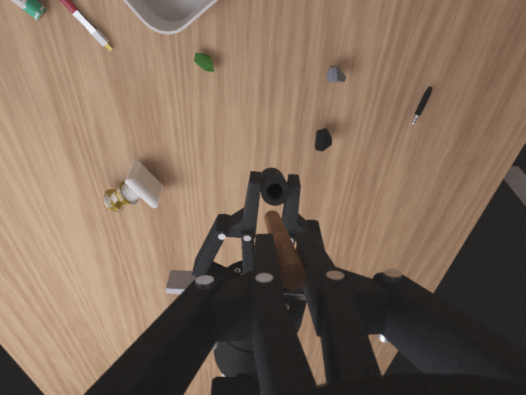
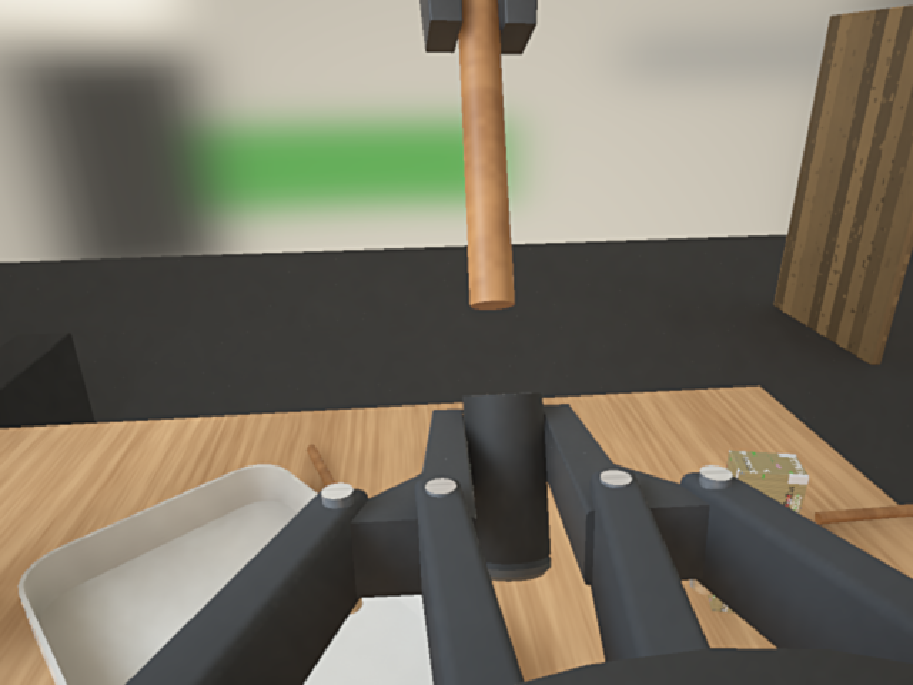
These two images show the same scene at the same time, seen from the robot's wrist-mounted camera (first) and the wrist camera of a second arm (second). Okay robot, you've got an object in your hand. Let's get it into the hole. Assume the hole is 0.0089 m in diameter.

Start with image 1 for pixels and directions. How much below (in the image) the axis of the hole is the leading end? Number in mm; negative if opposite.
9.9

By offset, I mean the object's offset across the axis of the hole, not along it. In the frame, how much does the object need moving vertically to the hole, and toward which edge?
9.9 mm, toward the top edge

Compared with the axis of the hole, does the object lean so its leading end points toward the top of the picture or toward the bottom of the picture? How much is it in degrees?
4° down

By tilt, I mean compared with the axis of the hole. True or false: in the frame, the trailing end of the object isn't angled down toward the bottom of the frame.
True
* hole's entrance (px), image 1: (275, 191)
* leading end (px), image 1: (272, 218)
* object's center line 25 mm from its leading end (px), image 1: (276, 231)
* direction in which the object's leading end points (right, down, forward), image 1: [-0.06, -0.17, 0.98]
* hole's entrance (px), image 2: (502, 394)
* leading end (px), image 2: (492, 305)
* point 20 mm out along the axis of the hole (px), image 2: (497, 294)
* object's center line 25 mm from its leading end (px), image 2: (486, 176)
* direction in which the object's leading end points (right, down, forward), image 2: [0.04, 0.99, -0.15]
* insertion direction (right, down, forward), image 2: [0.04, 1.00, -0.07]
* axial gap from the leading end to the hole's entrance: 16.6 mm
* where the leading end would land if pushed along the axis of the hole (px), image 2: (496, 395)
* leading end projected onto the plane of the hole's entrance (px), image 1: (270, 209)

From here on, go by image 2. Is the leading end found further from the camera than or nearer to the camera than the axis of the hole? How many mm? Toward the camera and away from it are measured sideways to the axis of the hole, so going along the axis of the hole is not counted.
10.3 mm nearer

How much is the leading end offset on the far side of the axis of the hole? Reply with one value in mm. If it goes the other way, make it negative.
-10.3
